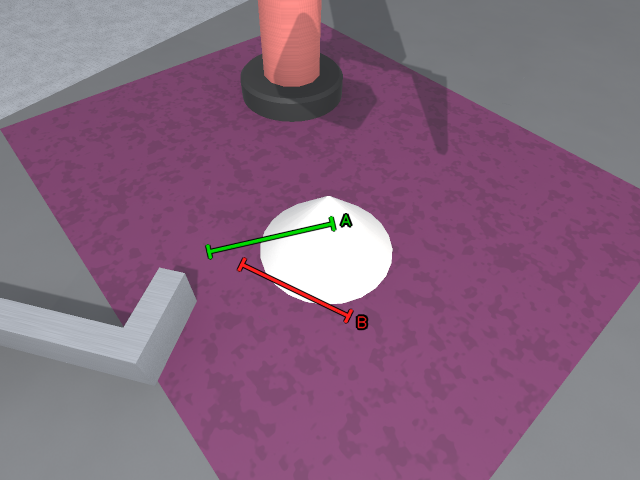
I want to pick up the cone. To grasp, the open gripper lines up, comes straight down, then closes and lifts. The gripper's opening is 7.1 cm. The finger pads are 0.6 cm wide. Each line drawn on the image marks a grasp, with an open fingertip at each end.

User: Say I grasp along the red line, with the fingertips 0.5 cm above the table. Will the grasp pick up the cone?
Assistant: No.
